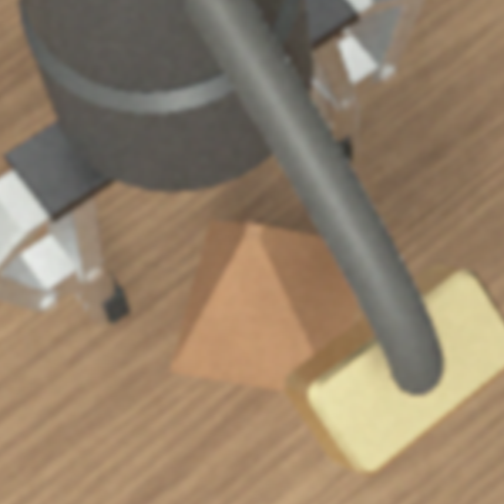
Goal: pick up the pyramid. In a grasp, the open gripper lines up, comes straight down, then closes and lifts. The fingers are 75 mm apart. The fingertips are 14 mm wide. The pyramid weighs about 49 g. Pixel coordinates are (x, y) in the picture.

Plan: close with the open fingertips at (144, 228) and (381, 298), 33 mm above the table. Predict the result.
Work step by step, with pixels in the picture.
Way in: clear.
The fingers overlap it by 23 mm from their tips.
Width at the pads: 25 mm
Once gripped, the pads press on it about 25° from head-on.
Weight: about 49 g
Center of mass: (266, 288), 1 mm horizontally from the middle of where it's gripped
The pads can hold that.
Answer: It's held firmly, and lifts cleanly.
